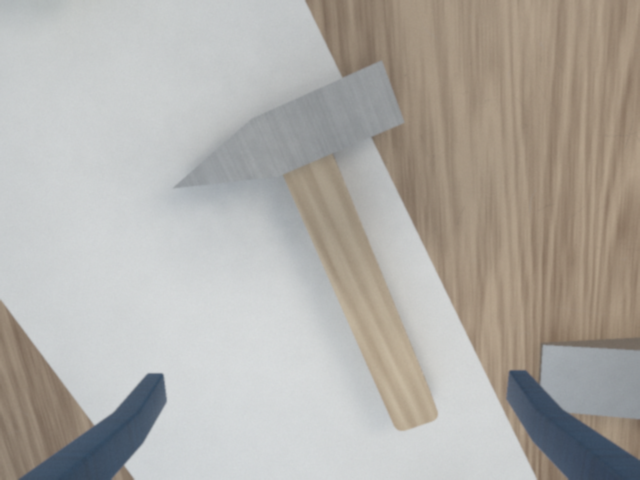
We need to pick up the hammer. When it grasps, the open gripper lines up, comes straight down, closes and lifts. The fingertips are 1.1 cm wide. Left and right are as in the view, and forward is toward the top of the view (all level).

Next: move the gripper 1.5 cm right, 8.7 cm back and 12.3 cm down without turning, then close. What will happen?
It swings in the fingers, since they grip too far from its center of mass.

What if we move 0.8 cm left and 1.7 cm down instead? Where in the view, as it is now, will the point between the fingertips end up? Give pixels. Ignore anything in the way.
[310, 358]

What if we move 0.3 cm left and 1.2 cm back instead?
[324, 418]

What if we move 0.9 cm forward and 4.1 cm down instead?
[334, 307]

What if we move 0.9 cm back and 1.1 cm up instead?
[334, 434]

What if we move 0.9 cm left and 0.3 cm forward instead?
[306, 376]

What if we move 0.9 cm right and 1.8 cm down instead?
[359, 358]

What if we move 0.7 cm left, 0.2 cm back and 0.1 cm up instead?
[313, 395]

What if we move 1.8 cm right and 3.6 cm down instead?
[380, 334]
